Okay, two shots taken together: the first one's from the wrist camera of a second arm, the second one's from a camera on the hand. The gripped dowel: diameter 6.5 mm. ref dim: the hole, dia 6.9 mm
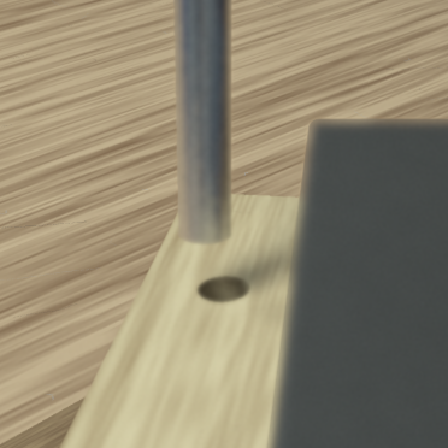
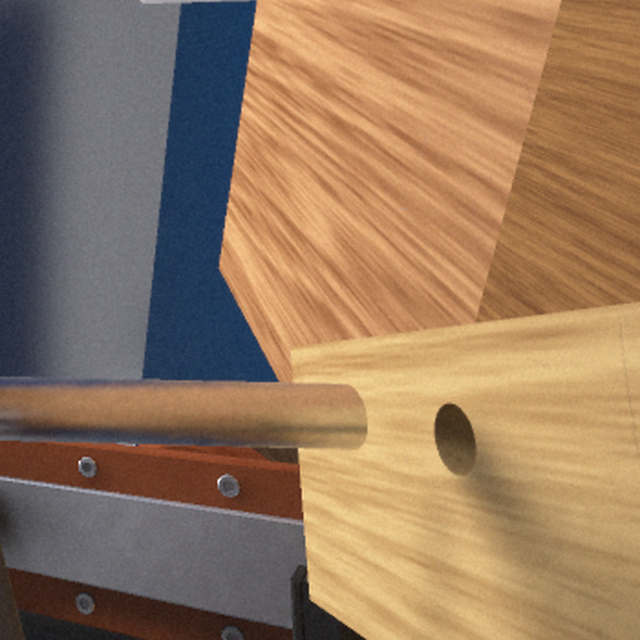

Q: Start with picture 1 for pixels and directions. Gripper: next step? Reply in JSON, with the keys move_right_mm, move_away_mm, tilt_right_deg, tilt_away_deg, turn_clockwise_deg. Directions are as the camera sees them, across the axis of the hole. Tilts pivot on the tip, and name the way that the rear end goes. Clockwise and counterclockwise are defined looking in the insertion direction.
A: {"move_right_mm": 1.9, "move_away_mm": 1.1, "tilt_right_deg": -3, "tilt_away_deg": -6, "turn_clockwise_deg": 0}
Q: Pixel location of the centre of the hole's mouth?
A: (223, 289)
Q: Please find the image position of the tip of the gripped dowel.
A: (205, 234)
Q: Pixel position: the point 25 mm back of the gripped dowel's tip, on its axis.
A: (203, 36)
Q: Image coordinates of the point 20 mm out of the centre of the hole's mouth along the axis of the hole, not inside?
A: (214, 147)
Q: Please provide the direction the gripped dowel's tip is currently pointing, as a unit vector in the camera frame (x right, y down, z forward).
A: [-0.05, 0.91, 0.42]
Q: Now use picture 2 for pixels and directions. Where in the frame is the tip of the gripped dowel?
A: (348, 416)
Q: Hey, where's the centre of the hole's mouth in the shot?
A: (454, 439)
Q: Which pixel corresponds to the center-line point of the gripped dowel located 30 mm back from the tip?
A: (53, 409)
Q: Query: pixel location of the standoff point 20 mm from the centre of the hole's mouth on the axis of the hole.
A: (237, 426)
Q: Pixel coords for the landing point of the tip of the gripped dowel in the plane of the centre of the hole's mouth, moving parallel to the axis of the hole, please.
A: (443, 421)
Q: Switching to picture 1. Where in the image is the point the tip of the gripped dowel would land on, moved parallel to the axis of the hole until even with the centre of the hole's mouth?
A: (209, 294)
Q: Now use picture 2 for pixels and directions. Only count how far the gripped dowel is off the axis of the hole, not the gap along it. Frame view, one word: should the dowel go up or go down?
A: down
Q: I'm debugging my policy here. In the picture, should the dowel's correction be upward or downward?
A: Downward
